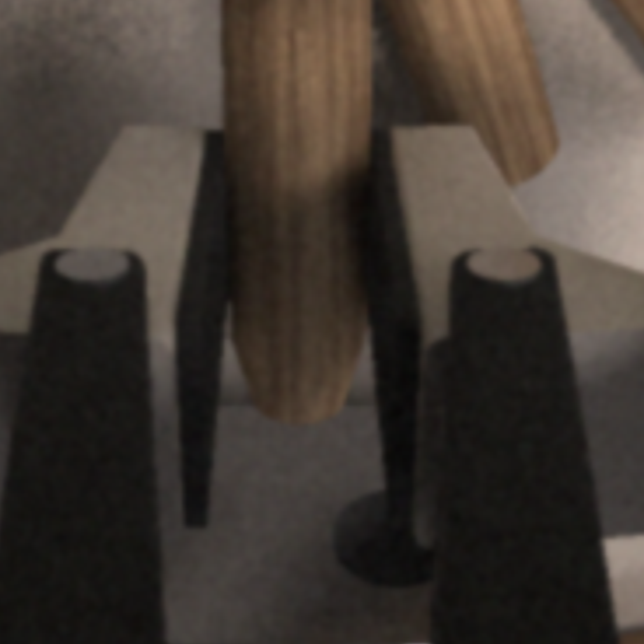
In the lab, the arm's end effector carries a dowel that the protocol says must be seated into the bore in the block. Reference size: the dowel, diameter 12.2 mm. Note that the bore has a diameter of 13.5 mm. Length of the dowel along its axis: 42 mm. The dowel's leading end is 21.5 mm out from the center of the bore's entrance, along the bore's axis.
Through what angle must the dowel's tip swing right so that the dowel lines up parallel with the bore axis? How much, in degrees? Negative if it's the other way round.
-1

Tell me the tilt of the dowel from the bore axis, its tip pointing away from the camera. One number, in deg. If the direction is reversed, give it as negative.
-10

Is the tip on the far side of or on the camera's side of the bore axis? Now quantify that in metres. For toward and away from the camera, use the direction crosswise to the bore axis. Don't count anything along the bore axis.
0.0008 m to the camera's side

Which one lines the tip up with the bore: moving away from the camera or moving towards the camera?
Away

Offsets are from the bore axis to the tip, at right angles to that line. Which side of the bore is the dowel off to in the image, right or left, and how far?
Left, 9.9 mm

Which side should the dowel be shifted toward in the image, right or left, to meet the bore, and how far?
Right, 9.9 mm

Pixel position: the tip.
(298, 397)

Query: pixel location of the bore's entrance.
(396, 536)

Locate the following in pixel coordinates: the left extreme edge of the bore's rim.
(330, 535)

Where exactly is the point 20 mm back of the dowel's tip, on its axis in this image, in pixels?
(297, 207)

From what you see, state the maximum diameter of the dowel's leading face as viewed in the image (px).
93

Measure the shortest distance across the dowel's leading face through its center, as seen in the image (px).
52

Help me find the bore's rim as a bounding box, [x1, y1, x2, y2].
[331, 489, 462, 587]

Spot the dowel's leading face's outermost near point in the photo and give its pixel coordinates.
(295, 424)

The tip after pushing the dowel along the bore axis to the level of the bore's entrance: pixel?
(298, 539)

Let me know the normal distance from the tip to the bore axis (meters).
0.0099
